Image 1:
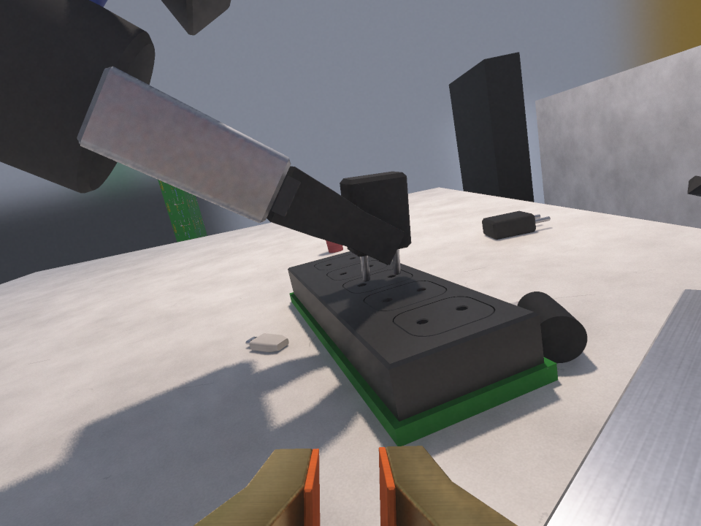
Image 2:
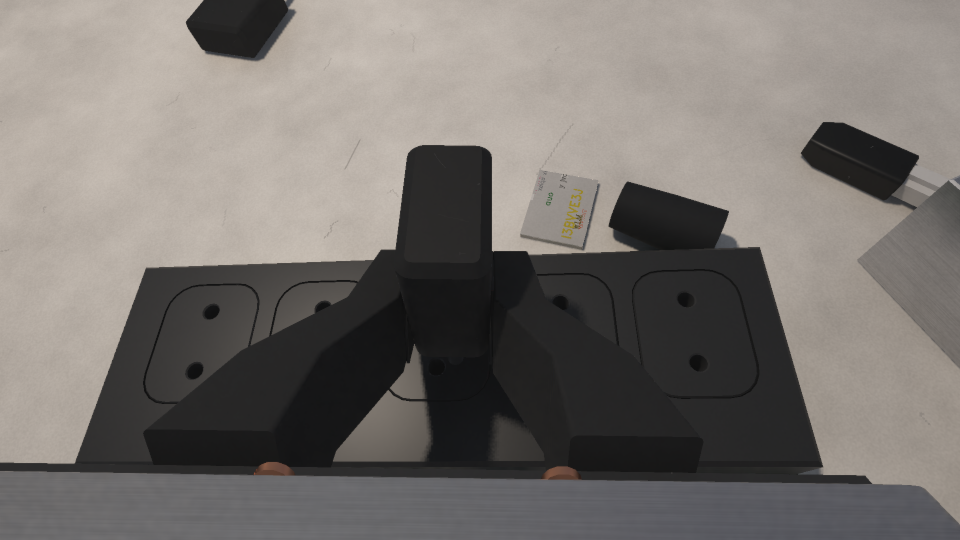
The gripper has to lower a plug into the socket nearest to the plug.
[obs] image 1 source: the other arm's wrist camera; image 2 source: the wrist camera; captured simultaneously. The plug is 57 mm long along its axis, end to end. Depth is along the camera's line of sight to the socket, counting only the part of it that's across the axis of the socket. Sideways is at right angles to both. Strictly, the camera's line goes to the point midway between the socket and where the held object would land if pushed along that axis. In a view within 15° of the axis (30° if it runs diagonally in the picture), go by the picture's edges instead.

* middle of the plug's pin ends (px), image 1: (382,277)
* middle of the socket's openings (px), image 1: (377,280)
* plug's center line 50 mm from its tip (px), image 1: (373,188)
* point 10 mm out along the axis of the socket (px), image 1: (373,264)
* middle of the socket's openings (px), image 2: (438,335)
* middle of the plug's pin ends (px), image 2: (457,327)
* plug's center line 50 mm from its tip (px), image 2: (447,220)
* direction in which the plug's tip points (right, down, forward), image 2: [0.00, 0.53, 0.85]
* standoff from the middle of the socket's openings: 2.9 mm
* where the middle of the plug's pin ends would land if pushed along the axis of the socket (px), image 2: (458,330)
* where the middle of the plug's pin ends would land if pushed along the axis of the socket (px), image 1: (382,281)

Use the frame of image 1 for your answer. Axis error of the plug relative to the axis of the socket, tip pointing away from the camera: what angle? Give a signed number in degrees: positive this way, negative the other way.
3

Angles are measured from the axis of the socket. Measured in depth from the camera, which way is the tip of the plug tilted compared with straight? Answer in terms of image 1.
Away from the camera

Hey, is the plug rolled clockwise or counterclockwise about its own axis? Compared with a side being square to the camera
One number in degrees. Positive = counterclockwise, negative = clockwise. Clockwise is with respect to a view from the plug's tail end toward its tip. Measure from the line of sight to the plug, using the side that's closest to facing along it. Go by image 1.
22

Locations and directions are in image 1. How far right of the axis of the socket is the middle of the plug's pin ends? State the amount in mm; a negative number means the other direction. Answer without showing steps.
3.2

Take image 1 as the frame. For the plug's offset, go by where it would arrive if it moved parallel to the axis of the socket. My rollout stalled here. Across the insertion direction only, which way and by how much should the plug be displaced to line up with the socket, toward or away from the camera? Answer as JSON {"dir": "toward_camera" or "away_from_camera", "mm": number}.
{"dir": "away_from_camera", "mm": 5.2}

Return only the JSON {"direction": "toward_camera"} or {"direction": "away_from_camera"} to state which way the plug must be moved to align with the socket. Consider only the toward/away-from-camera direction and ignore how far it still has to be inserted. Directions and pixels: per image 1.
{"direction": "away_from_camera"}

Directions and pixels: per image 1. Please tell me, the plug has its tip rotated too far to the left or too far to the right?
Too far to the left.

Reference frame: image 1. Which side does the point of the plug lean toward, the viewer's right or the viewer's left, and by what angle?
The viewer's left, 5°

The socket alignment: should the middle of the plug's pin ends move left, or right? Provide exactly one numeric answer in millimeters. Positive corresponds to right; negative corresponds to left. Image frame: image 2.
-6.0

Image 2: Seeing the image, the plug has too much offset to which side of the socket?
The right
